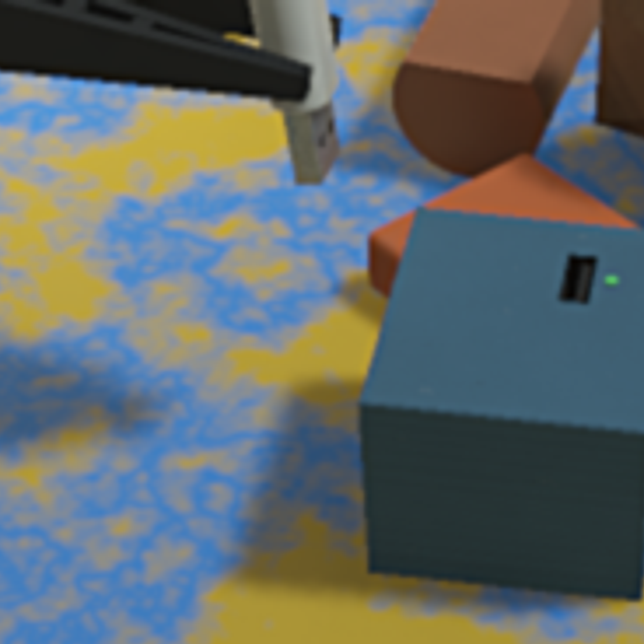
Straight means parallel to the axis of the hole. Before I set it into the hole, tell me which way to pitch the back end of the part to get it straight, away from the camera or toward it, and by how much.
Toward the camera by 10.1°
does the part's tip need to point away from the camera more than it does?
yes
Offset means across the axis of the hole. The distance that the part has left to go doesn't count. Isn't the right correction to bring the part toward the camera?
Yes
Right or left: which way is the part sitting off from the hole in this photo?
left
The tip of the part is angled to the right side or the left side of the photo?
It is angled to the right side.
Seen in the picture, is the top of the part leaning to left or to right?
left
